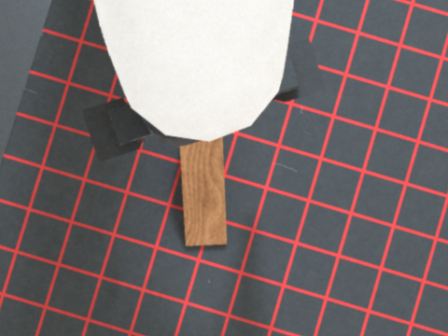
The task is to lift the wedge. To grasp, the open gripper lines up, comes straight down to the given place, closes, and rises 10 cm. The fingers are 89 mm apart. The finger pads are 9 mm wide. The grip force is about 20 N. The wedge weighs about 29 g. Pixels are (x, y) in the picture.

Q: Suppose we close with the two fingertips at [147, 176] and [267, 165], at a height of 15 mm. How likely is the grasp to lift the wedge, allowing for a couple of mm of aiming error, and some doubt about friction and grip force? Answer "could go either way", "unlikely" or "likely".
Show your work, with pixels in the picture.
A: Way in: clear.
The fingers overlap it by 13 mm from their tips.
Width at the pads: 30 mm
Once gripped, the pads press on it head-on.
Weight: about 29 g
Center of mass: [203, 176], 3 mm horizontally from the middle of where it's gripped
The pads can hold that.
Answer: likely
